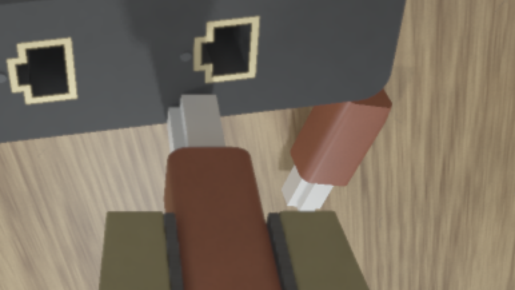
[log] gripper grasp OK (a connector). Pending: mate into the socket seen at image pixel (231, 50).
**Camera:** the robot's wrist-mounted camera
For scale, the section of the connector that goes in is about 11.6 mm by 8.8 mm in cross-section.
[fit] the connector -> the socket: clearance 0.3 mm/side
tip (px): (196, 115)
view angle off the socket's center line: 43°
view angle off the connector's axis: 46°
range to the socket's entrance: 14.8 cm
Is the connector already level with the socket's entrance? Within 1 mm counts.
yes
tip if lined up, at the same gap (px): (232, 52)
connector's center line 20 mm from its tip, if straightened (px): (220, 198)
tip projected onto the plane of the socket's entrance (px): (195, 113)
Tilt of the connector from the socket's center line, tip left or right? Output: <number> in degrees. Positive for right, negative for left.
5
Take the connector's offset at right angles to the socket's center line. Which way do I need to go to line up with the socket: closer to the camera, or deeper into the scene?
Closer to the camera.
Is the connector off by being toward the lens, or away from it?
Away from the lens, 13.0 mm.
